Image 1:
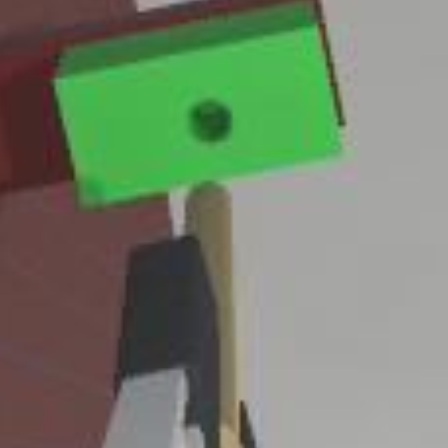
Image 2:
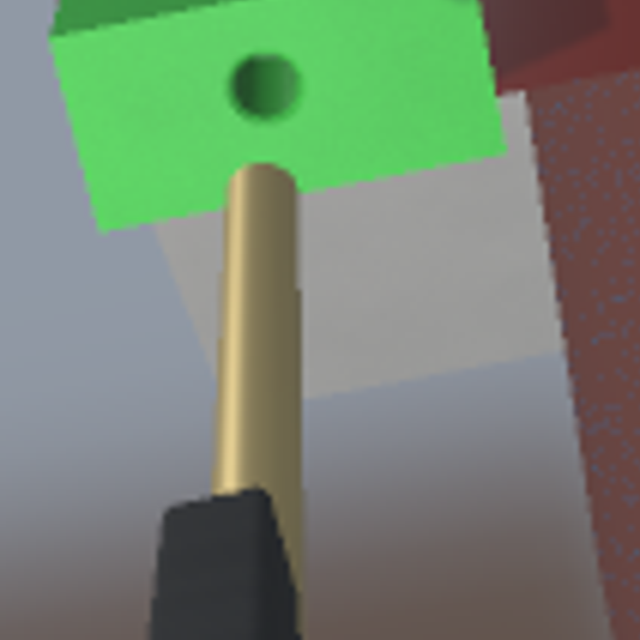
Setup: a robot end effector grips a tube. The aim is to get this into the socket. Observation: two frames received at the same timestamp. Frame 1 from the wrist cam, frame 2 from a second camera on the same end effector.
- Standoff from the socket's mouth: 34.8 mm
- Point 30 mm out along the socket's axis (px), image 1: (208, 180)
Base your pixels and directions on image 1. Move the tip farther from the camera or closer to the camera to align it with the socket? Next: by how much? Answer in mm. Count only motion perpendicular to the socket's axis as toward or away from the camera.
Closer, 2.1 mm
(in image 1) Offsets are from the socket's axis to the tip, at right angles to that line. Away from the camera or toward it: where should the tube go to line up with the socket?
Toward it
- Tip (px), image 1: (208, 203)
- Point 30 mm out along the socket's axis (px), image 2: (263, 195)
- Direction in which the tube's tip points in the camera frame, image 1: [-0.01, -0.10, 0.99]
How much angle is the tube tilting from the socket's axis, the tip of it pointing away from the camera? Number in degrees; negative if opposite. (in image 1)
5
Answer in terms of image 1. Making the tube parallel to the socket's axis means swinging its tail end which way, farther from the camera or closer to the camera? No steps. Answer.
Farther
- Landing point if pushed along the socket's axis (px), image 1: (209, 135)
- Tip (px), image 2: (262, 195)
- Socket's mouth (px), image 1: (208, 123)
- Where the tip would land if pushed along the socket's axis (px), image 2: (265, 69)
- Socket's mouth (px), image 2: (265, 87)
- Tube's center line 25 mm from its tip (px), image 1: (207, 252)
